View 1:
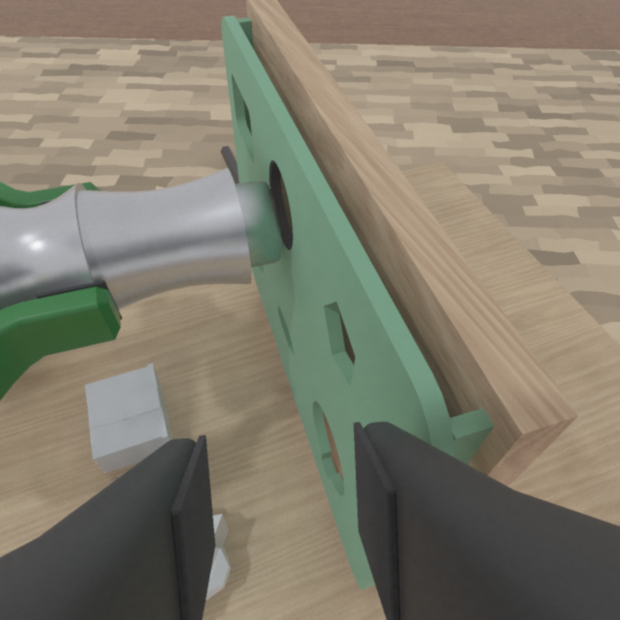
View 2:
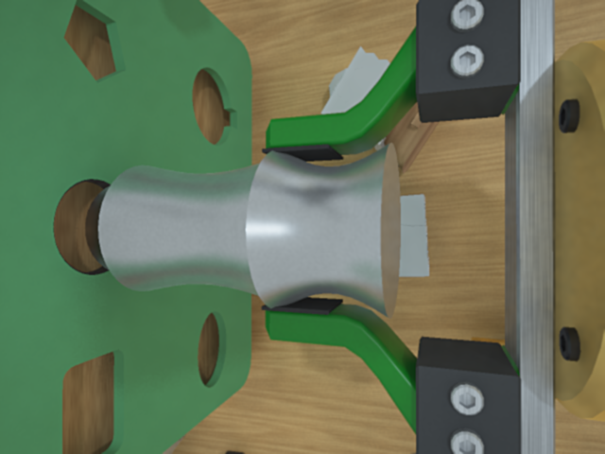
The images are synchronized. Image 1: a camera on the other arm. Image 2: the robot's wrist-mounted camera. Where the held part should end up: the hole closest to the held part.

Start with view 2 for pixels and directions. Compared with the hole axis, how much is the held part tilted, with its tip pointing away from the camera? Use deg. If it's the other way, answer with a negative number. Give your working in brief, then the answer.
Tip at [119, 228]
50 mm back along its center line: [297, 229]
If it were straight, that would be at [299, 228]
The difference has a component of 1.1 px towards the camera
At about 1.45 px/mm, that's 1.1 / 1.45 = 0.8 mm
Its tail end leans asin(0.8 / 50) = 1° that way, so its tip points away from the camera
Answer: +1
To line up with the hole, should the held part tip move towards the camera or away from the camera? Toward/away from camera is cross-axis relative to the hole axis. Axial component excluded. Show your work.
View 2: tip at [119, 228], hole at [96, 227]
View 1: tip at [271, 221], hole at [280, 206]
Let g be the gap along the axis, d the offset away from view 2's camera, and s the offset downward in view 2
s ≈ 0.3 mm
In view 2 it looks 5.4 mm out along the axis: 0.7 g + 0.72 d = 5.4
In view 1 it looks 3.3 mm out along the axis: 0.98 g + 0.12 d + 0.15 s = 3.3
Solving: g = 2.7 mm, d = 4.8 mm
Answer: towards
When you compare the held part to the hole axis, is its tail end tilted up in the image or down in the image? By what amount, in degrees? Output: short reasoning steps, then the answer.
Tip at [119, 228]
50 mm back along its center line: [297, 229]
If it were straight, that would be at [299, 228]
The difference has a component of 1.5 px down in the image
At about 4.47 px/mm, that's 1.5 / 4.47 = 0.3 mm
Its tail end leans asin(0.3 / 50) = 0° that way
Answer: 0°
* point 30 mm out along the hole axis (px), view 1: [169, 227]
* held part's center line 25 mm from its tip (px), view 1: [181, 237]
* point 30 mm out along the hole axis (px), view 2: [199, 227]
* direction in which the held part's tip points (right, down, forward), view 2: [-0.94, -0.01, 0.33]
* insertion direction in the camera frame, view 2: [-0.95, 0.00, 0.31]
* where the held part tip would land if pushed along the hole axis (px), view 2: [111, 228]
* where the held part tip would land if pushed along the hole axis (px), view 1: [280, 219]
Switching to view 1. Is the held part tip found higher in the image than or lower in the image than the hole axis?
lower
